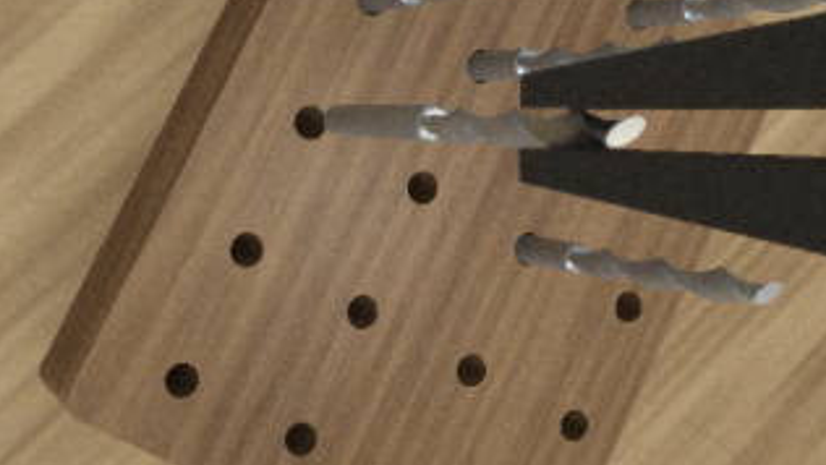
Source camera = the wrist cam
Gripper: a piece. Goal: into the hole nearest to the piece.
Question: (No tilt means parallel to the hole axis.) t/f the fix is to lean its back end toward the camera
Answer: false

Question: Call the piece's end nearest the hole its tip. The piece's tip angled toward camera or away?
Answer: away

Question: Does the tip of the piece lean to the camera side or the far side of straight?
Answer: It leans to the far side, by 2°.
